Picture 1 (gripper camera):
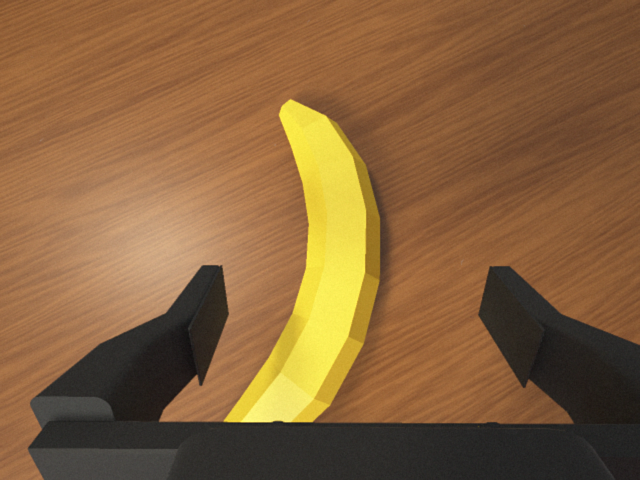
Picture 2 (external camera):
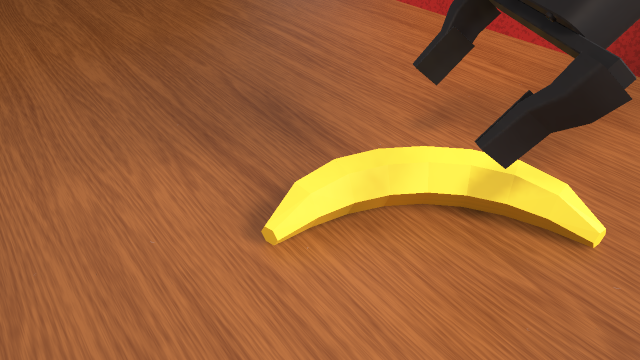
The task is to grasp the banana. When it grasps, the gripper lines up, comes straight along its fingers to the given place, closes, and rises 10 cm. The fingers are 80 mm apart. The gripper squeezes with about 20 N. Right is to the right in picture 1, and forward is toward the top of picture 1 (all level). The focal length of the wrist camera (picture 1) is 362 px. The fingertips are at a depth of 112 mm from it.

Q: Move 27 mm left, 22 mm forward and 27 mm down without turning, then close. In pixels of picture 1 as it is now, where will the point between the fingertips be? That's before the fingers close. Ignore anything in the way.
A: (278, 242)

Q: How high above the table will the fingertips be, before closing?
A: 24 mm

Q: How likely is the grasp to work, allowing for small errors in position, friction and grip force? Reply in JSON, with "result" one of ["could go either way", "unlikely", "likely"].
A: {"result": "could go either way"}

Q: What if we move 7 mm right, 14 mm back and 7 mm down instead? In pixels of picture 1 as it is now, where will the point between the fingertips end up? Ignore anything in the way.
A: (375, 335)

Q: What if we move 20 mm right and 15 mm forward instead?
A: (415, 244)

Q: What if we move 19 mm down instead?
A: (349, 296)

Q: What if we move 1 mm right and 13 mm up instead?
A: (360, 285)
